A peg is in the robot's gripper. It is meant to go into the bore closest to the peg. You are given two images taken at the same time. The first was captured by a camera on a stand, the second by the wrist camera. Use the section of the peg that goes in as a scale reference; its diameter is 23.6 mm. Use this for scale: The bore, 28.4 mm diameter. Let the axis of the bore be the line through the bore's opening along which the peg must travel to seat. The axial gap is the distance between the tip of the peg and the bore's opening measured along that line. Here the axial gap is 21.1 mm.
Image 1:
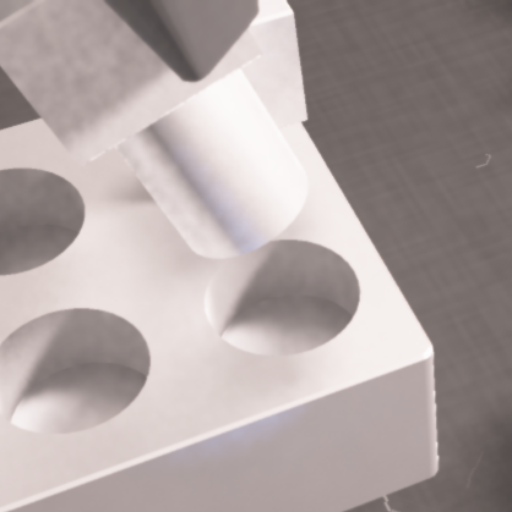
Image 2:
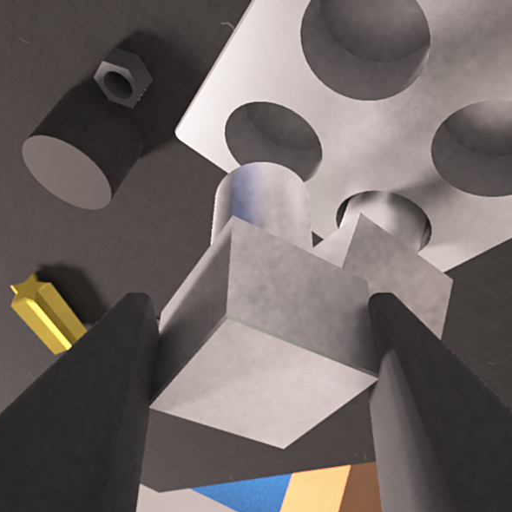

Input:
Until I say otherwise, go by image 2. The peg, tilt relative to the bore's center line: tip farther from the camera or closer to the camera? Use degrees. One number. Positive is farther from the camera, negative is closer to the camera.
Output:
16
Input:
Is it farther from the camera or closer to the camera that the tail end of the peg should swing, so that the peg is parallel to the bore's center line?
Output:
farther
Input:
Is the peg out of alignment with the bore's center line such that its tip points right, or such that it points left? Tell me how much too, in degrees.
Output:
left, 15°
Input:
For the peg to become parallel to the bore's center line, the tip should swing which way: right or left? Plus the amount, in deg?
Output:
right, 15°
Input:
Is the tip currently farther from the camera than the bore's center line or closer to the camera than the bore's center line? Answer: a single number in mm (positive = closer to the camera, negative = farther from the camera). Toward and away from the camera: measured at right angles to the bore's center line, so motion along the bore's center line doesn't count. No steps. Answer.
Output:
2
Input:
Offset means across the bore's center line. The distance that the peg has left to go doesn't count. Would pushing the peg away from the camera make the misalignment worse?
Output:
No
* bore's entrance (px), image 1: [282, 295]
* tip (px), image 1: [246, 207]
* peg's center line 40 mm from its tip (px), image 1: [120, 24]
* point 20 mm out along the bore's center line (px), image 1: [269, 218]
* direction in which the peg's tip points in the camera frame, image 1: [0.34, 0.58, 0.74]
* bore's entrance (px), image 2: [272, 146]
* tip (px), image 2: [262, 202]
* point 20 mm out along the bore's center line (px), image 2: [247, 197]
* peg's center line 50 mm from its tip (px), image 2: [260, 362]
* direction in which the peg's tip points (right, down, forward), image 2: [0.00, -0.75, 0.66]
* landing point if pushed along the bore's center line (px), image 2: [287, 147]
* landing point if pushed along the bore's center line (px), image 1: [261, 288]
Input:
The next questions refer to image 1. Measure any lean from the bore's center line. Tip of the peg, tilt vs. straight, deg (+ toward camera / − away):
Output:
7°
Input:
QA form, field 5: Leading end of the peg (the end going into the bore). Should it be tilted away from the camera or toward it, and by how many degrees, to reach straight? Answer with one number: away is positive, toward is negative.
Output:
7°
